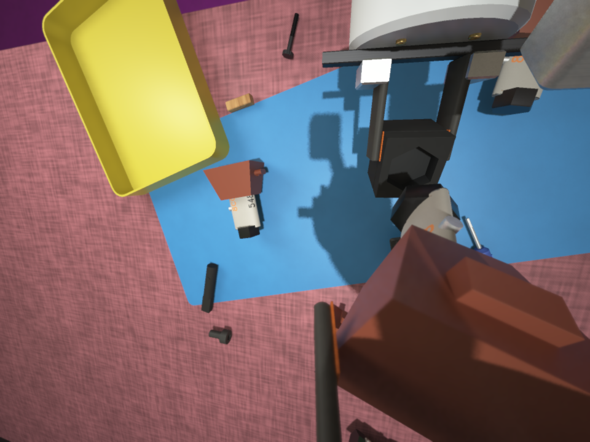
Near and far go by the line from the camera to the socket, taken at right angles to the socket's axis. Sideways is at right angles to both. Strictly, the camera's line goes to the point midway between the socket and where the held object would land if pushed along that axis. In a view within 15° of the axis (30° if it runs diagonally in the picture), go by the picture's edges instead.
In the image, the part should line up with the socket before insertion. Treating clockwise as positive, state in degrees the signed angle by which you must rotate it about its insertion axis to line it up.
-14.4°
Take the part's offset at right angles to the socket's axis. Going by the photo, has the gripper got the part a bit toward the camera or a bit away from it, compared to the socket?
A bit away from the camera, 1.3 mm.
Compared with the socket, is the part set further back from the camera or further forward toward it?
Further back
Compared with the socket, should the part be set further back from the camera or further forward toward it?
Further forward
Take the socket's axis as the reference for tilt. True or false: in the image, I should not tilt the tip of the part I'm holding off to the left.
False
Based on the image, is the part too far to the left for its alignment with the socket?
Yes
